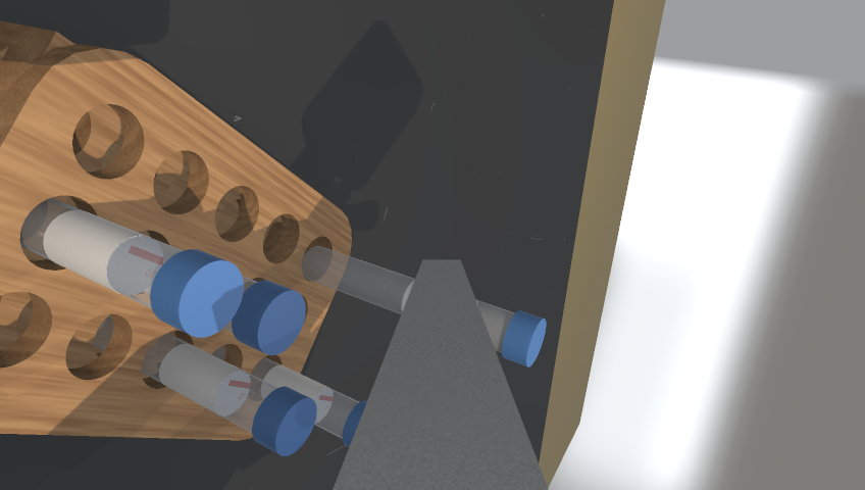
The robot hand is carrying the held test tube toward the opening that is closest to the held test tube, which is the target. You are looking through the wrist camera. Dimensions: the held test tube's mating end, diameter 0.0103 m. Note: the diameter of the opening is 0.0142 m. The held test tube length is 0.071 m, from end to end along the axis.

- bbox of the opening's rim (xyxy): [301, 236, 332, 281]
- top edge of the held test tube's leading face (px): [317, 247]
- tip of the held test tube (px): [312, 261]
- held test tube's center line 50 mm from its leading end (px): [461, 315]
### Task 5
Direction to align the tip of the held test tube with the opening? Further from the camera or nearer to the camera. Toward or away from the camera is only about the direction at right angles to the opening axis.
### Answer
further
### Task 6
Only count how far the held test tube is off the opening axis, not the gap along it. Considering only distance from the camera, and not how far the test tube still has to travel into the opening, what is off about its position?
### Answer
It is too close to the camera
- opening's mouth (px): [317, 258]
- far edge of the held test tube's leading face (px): [320, 265]
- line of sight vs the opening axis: 54°
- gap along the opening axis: 1.2 mm
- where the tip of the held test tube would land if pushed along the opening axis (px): [308, 260]
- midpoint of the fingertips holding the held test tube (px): [441, 296]
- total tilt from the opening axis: 0°
